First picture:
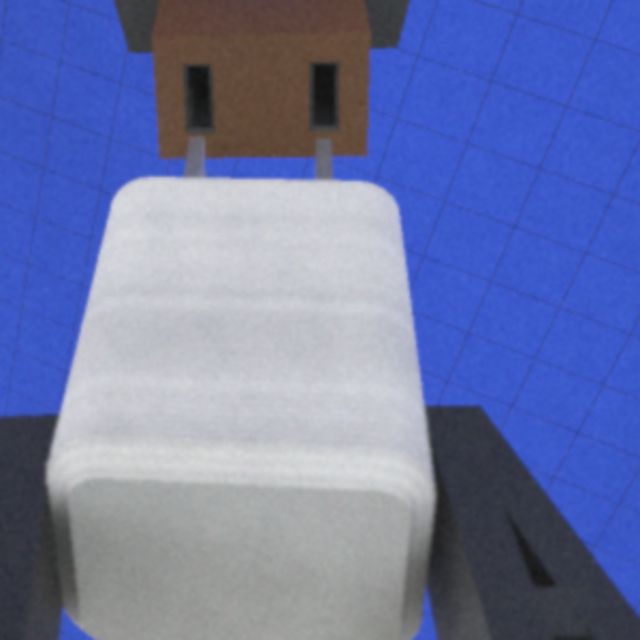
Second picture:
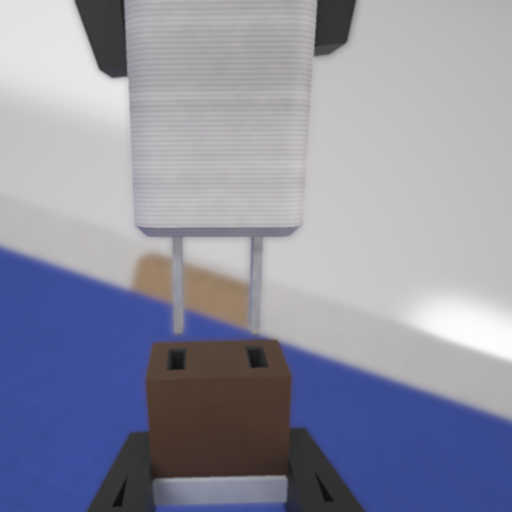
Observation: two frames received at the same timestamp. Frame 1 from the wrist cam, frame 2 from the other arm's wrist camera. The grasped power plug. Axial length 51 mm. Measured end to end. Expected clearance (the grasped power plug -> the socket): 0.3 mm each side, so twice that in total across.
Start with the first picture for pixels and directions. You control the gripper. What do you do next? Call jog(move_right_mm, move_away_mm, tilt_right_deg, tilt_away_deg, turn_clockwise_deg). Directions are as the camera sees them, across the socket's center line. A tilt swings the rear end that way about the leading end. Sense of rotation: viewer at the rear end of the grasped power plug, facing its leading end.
jog(0.1, -6.2, 1, -3, -1)

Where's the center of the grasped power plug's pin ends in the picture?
(260, 162)

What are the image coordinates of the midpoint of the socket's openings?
(261, 98)

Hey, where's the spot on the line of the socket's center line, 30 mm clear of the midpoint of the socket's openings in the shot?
(259, 258)

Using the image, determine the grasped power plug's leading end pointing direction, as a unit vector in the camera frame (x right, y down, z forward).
[0.09, -0.50, 0.86]

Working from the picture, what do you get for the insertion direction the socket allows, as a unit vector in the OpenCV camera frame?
[0.07, -0.45, 0.89]

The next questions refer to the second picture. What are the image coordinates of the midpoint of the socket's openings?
(216, 357)

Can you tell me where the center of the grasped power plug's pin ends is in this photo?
(216, 329)

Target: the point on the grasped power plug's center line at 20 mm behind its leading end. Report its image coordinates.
(217, 209)

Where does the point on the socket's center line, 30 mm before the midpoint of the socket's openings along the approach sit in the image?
(213, 161)

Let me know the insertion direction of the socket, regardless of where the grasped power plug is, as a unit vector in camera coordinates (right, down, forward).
[0.03, 0.93, 0.36]

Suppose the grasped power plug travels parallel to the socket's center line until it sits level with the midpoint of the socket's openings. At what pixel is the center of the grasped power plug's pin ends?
(216, 341)

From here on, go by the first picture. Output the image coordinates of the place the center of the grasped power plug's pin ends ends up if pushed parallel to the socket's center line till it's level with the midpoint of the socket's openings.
(260, 151)
